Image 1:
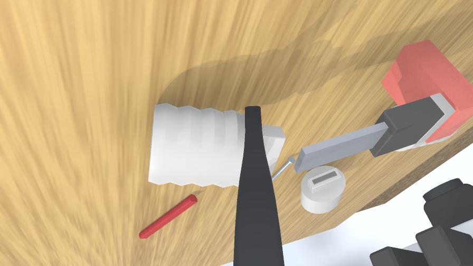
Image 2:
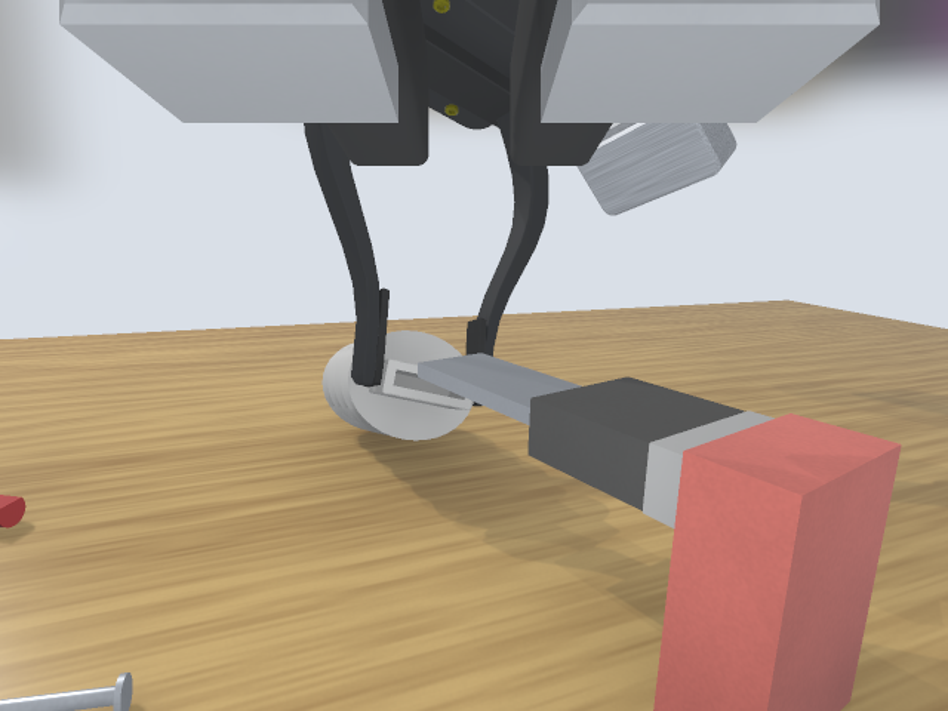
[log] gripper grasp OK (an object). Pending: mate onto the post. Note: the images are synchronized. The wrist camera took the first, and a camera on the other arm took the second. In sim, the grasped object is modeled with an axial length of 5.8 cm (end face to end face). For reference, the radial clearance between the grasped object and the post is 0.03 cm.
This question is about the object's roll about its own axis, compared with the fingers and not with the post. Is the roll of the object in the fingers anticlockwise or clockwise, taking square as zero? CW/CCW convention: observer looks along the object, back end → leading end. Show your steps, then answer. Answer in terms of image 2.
Across its leading end, its midline runs from (427, 402) to (434, 368)
Square in the fingers, that would run from (428, 402) to (433, 368)
So it's rolled about 2° anticlockwise
Answer: Anticlockwise
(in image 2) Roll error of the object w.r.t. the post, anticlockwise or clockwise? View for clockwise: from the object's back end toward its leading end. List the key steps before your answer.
Across its leading end, its midline runs from (427, 402) to (434, 368)
Matched to the post, that would run from (433, 402) to (429, 368)
So it's rolled about 18° anticlockwise
Answer: Anticlockwise
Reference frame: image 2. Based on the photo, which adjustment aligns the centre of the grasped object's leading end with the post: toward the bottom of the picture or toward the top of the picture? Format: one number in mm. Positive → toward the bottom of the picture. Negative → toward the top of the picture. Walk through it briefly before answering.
Leading end at (431, 385), post at (450, 364)
Gap along the axis ≈ 8.8 mm
Pushed straight on, it lands at (450, 393)
Its miss has a component of 27.0 px toward the bottom of the picture
Scale that way ≈ 3.9 px/mm
Offset = 27.0 / 3.9 = 6.9 mm
Answer: -6.9
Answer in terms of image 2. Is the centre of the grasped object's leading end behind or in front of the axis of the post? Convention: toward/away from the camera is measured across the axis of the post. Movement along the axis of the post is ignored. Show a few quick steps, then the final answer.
Image 2: leading end at (431, 385), post at (450, 364)
Image 1: leading end at (275, 152), post at (299, 161)
Let g be the gap along the axis, d the offset away from image 2's camera, and s the offset downward in image 2
s ≈ 6.9 mm
In image 2 it looks 3.0 mm out along the axis: 0.62 g - 0.78 d + 0.03 s = 3.0
In image 1 it looks 9.2 mm out along the axis: 0.93 g - 0.24 d + 0.27 s = 9.2
Solving: g = 8.8 mm, d = 3.4 mm
Answer: Behind
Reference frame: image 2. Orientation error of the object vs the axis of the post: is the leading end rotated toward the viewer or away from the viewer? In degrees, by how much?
Toward, 19°
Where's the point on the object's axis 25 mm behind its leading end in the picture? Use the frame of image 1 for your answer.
(225, 149)
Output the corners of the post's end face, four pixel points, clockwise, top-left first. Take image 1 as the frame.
(301, 147), (305, 154), (296, 173), (293, 167)
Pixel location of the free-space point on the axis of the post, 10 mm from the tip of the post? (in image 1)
(280, 167)
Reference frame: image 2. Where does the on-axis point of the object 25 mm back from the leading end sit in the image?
(403, 385)
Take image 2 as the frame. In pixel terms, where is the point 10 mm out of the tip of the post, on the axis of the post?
(429, 356)
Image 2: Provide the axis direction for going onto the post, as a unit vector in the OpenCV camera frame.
[0.60, 0.20, -0.77]
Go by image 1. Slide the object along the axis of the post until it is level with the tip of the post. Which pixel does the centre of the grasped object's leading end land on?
(292, 147)
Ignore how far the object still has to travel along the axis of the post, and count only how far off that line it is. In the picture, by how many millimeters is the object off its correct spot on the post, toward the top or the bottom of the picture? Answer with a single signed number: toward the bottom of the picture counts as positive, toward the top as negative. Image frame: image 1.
-7.1 mm
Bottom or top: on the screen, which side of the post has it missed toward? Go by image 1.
top
